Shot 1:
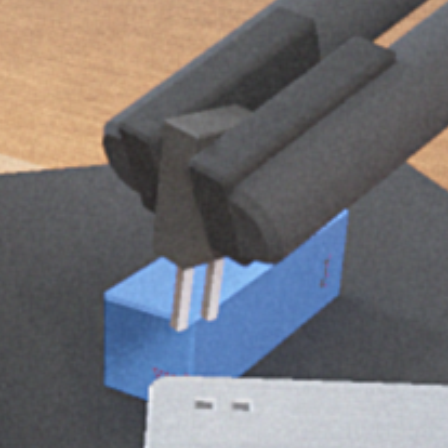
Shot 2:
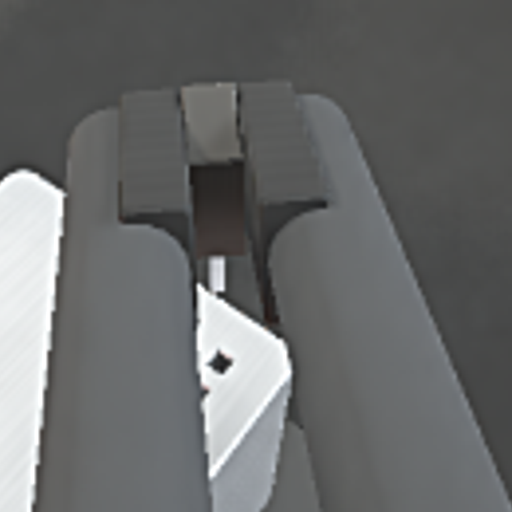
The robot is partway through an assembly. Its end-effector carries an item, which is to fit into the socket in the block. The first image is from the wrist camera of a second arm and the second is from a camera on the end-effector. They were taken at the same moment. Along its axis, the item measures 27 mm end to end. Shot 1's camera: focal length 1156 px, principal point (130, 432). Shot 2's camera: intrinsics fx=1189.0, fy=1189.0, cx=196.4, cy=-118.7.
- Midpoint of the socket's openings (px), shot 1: (223, 404)
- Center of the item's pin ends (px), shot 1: (193, 321)
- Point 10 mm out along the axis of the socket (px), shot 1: (227, 339)
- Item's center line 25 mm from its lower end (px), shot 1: (216, 135)
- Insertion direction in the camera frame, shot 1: [-0.01, 0.84, 0.54]
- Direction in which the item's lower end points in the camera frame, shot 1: [-0.08, 0.81, 0.58]
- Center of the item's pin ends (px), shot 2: (215, 268)
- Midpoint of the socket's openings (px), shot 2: (208, 376)
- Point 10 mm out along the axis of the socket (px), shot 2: (212, 329)
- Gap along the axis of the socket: 14.1 mm
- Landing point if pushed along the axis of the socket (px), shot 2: (208, 335)
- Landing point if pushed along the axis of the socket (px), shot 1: (189, 415)

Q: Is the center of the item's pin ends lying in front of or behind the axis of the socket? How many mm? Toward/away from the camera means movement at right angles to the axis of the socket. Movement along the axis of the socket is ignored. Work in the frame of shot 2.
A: Behind, 5.7 mm

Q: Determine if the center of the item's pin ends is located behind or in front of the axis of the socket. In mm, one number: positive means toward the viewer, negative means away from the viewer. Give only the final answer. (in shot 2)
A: -5.7

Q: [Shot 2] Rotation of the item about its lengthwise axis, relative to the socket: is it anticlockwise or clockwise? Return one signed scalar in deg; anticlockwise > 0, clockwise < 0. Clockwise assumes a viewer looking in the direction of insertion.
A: 41

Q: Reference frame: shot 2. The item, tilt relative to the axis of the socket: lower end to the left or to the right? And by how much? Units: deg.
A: Right, 4°

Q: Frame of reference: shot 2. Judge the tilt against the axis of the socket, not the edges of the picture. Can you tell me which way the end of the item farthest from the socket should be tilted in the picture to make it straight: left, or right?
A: Right

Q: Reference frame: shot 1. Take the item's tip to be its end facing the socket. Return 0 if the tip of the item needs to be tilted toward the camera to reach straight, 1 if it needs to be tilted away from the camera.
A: 0

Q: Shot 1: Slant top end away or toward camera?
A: away
